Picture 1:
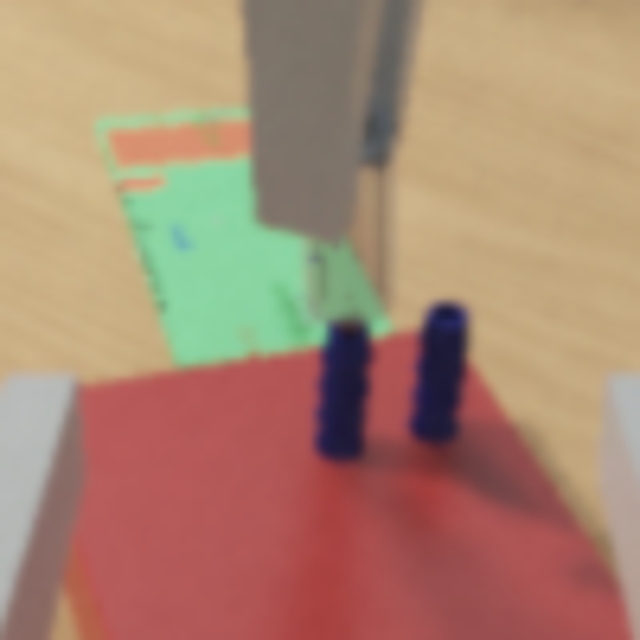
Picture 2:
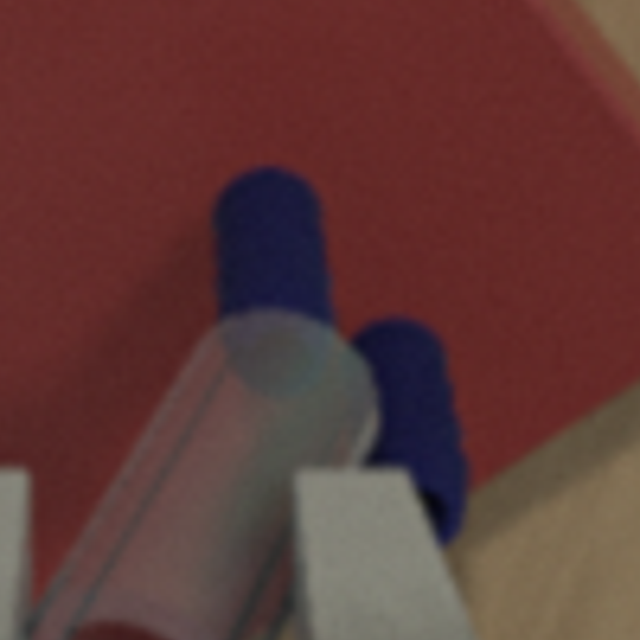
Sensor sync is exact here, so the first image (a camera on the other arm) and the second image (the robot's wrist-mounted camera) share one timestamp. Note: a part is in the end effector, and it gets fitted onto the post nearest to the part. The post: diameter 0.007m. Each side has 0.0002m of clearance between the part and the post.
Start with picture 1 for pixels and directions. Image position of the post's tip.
(349, 329)

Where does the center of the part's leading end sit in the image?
(350, 295)

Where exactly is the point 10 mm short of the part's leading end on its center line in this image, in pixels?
(349, 242)

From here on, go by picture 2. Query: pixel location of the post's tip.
(279, 356)

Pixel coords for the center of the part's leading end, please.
(282, 397)

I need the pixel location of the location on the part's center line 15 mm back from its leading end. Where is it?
(209, 532)

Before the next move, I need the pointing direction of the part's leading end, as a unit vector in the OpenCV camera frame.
[0.29, -0.45, 0.84]

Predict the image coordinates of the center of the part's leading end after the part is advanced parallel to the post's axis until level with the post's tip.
(279, 354)

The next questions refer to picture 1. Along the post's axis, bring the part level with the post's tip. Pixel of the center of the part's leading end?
(347, 329)

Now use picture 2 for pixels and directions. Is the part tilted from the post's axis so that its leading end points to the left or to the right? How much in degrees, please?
Right, 16.6 degrees

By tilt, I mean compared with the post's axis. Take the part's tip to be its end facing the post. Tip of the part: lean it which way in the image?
Left

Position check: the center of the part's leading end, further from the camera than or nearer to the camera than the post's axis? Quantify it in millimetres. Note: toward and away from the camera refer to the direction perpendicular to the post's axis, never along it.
0 mm

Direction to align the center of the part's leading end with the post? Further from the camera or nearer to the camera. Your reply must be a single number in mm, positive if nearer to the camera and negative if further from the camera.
0
